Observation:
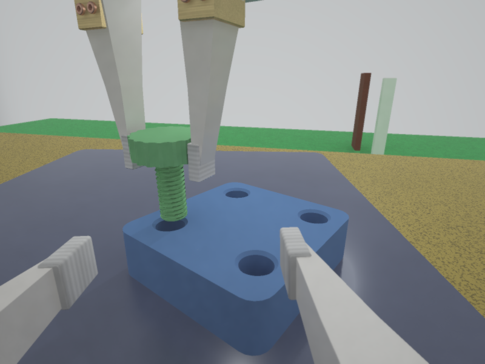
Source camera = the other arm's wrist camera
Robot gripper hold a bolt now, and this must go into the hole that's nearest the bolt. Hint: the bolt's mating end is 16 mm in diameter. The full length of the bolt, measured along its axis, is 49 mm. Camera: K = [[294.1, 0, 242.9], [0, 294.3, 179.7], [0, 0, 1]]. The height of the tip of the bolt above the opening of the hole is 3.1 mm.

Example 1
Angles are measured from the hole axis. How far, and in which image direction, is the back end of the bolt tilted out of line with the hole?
1.6° to the left
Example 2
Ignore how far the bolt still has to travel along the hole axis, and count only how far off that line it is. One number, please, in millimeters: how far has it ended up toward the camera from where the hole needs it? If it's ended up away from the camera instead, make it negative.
-3.2 mm
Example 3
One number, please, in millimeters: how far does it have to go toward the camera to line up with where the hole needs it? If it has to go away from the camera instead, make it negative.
+3.2 mm
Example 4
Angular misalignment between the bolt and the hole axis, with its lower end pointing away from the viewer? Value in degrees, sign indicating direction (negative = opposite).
2.6
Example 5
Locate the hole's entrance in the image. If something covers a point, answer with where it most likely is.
x=170, y=222
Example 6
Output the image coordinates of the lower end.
x=174, y=215
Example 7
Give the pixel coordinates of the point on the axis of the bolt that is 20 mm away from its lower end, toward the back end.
x=171, y=184
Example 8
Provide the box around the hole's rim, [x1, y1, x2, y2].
[155, 216, 184, 229]
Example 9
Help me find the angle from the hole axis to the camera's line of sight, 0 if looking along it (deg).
63.2
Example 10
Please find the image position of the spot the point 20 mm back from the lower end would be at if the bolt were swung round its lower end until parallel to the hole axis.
x=171, y=183
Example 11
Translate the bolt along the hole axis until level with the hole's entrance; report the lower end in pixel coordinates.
x=174, y=219
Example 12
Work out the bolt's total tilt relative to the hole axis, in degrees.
3.0
